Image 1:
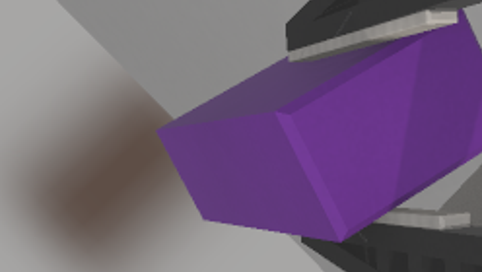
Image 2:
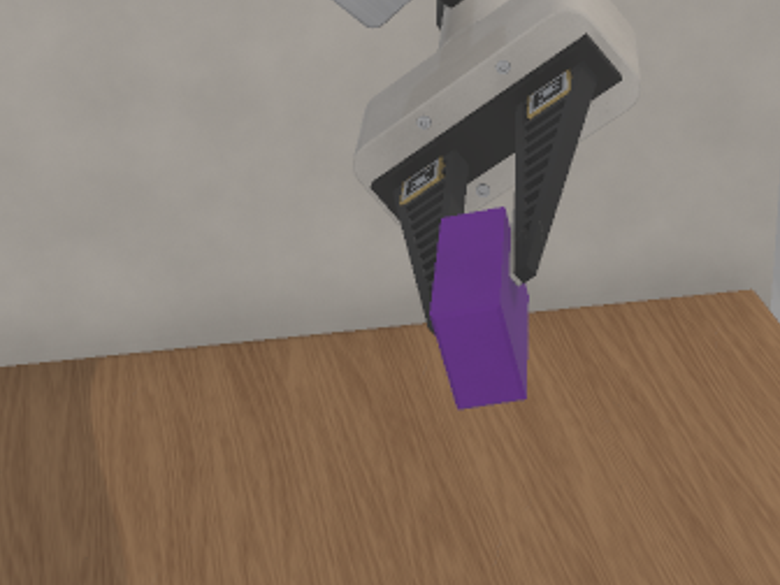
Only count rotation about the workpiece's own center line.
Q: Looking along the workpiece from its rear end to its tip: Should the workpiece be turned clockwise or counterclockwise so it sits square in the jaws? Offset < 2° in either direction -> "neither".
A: Clockwise
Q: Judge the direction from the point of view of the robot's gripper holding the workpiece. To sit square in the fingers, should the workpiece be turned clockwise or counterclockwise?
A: Clockwise
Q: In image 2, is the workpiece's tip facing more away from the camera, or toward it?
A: Toward
